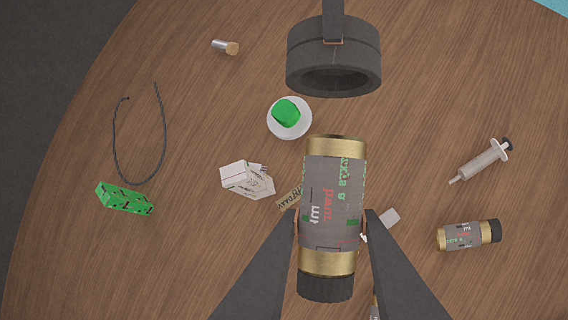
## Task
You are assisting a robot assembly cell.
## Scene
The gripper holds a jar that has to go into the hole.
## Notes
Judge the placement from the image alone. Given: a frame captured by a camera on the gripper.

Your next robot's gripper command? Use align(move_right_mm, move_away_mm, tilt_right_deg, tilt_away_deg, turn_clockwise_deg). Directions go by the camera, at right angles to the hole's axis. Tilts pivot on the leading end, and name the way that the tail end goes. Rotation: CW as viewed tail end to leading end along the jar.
align(-1.6, -16.6, 5, -6, 0)
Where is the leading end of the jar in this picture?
(336, 137)
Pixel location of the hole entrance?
(333, 84)
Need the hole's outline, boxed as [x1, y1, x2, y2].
[298, 70, 368, 95]
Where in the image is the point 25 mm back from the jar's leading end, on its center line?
(332, 190)
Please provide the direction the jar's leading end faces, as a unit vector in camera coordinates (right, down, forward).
[0.08, -1.00, -0.05]
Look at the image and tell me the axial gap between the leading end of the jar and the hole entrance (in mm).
20.6
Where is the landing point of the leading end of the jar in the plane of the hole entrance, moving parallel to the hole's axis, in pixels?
(336, 96)
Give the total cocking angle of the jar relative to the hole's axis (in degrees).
7
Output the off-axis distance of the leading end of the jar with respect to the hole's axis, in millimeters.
16.7
